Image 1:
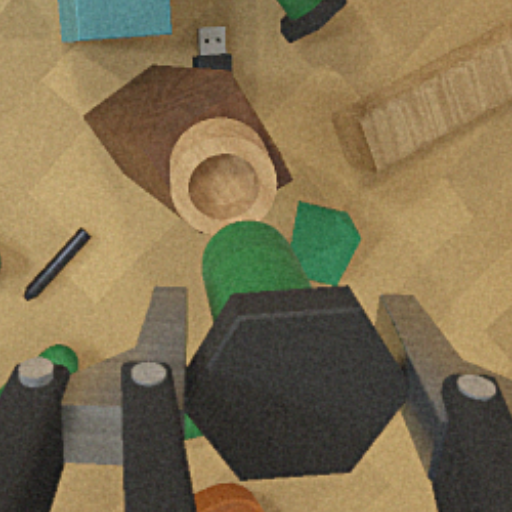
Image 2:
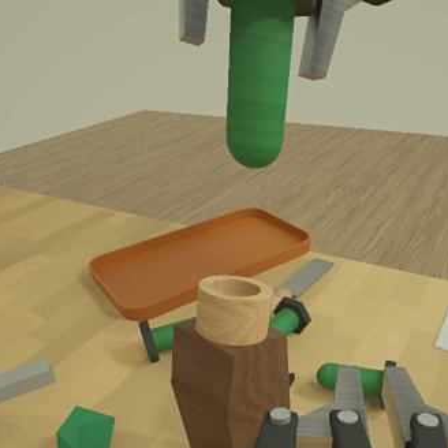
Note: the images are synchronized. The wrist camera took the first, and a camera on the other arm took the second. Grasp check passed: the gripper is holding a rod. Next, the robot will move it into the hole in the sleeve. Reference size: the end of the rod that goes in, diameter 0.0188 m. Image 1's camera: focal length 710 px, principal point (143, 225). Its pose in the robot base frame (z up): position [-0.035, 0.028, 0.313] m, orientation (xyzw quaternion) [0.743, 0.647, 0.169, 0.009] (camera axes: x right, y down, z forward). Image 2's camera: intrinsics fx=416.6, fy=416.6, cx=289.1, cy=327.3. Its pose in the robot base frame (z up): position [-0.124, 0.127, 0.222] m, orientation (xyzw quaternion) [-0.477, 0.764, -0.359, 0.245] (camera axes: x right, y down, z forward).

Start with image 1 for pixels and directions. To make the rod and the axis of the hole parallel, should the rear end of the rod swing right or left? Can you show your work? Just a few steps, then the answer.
Leading end at (240, 246)
50 mm back along its center line: (294, 391)
If it were straight, that would be at (275, 394)
The difference has a component of 20.2 px right
At about 6.84 px/mm, that's 20.2 / 6.84 = 3.0 mm
Its rear end leans asin(3.0 / 50) = 3° that way, so its leading end points left
So: Left
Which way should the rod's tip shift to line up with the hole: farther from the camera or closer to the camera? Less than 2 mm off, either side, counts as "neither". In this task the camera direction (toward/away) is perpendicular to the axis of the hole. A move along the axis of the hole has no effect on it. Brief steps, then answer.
Image 1: leading end at (240, 246), hole at (223, 187)
Image 2: leading end at (252, 168), hole at (236, 287)
Let g be the gap along the axis, d the offset away from image 1's camera, and s the offset to the right in image 1
s ≈ 0.9 mm
In image 1 it looks 13.1 mm out along the axis: 0.37 g + 0.93 d - 0.01 s = 13.1
In image 2 it looks 40.5 mm out along the axis: 0.95 g + 0.28 d - 0.17 s = 40.5
Solving: g = 43.8 mm, d = -3.3 mm
So: Farther
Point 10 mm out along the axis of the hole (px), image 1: (226, 201)
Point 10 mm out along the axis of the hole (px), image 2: (239, 262)
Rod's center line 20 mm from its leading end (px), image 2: (257, 101)
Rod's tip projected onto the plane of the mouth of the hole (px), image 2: (238, 290)
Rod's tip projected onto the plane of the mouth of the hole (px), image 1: (224, 175)
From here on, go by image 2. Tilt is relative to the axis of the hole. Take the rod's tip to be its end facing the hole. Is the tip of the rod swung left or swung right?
It's swung right.
